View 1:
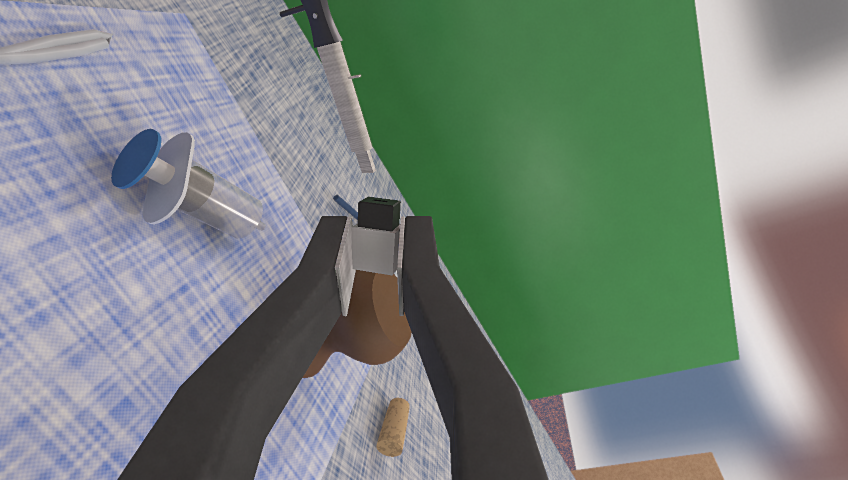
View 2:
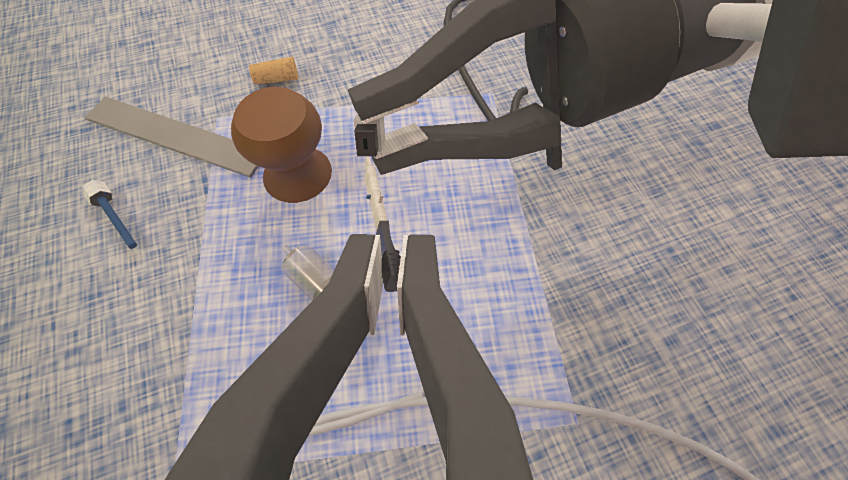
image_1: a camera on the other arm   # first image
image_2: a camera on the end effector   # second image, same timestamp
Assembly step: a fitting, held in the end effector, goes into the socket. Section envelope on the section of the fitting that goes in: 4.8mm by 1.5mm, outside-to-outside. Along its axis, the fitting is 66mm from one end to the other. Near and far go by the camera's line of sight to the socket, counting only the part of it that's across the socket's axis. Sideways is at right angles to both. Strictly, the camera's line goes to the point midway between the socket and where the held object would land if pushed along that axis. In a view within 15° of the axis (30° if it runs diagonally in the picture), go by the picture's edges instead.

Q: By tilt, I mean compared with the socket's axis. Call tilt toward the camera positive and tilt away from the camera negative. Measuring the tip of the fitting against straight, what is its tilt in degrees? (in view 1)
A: -10°
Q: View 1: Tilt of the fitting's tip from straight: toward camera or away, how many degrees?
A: Away, 10°
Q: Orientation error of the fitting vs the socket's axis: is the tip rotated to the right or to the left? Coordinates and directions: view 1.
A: right
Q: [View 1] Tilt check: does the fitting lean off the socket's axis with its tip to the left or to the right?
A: right
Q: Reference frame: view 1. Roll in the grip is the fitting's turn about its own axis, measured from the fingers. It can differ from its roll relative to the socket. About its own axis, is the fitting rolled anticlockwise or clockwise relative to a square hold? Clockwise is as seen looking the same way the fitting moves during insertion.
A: clockwise
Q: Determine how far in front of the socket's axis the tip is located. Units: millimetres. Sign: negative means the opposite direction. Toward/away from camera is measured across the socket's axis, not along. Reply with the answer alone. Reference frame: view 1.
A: 0.5
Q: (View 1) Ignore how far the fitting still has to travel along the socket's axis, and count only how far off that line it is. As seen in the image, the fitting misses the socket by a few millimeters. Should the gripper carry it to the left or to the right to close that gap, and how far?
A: To the right, 4.1 mm
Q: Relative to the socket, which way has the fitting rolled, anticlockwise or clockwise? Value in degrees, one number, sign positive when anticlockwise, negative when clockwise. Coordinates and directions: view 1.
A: -15
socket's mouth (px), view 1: [380, 200]
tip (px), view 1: [368, 172]
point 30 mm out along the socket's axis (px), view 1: [384, 109]
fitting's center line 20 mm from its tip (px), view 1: [350, 112]
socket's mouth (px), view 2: [365, 144]
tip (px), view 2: [367, 160]
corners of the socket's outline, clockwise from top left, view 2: [362, 138], [366, 138], [368, 149], [363, 149]
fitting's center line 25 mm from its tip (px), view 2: [376, 200]
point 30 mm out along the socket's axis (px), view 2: [354, 174]
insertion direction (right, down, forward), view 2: [0.03, -0.58, 0.81]
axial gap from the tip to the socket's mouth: 9.6 mm
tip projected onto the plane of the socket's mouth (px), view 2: [370, 151]
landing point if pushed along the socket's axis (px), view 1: [367, 200]
